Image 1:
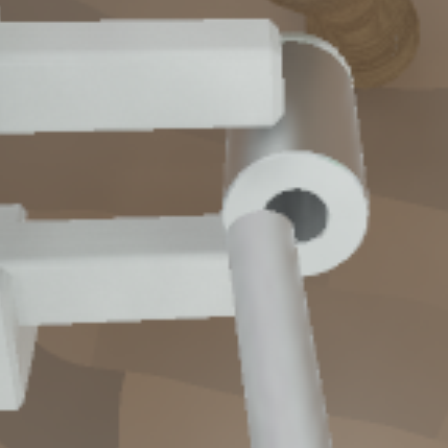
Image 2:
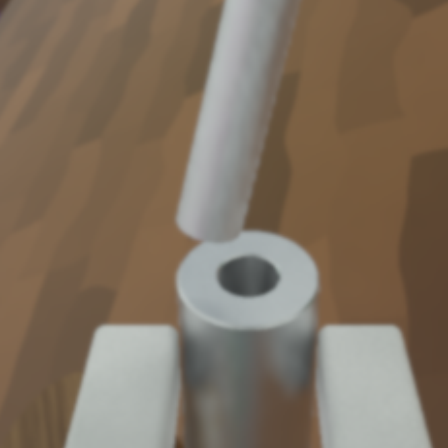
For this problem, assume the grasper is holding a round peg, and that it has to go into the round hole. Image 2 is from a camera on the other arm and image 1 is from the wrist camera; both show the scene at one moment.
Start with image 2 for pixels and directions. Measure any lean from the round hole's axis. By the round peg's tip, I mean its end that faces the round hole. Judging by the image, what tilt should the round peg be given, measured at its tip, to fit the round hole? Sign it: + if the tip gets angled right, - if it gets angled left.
12.8°
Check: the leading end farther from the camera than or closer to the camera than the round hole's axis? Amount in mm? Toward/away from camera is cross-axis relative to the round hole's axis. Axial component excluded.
4.9 mm closer
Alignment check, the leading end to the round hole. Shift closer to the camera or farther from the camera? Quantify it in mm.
4.9 mm farther
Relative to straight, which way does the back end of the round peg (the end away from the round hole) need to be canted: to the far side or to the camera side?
Camera side
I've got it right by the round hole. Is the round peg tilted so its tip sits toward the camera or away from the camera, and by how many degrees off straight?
Tip toward the camera, 6.0°
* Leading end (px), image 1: (260, 234)
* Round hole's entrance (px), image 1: (296, 217)
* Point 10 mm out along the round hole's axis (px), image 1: (297, 255)
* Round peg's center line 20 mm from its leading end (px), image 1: (277, 350)
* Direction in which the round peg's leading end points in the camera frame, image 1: [-0.18, -0.69, 0.70]
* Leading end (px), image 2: (209, 224)
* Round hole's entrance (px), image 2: (248, 274)
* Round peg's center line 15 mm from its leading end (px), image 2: (232, 126)
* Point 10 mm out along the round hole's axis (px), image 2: (248, 220)
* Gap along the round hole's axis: 13.1 mm
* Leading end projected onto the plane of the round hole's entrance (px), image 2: (210, 298)
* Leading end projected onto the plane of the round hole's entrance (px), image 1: (260, 185)
